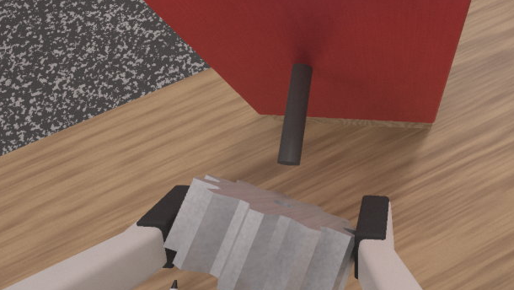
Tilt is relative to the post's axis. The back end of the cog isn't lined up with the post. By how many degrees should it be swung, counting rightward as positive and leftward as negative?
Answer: +14°

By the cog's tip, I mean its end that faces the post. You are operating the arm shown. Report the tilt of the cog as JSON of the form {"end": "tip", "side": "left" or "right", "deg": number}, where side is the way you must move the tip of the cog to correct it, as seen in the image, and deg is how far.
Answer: {"end": "tip", "side": "left", "deg": 14}

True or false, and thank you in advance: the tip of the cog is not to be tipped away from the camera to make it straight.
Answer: False
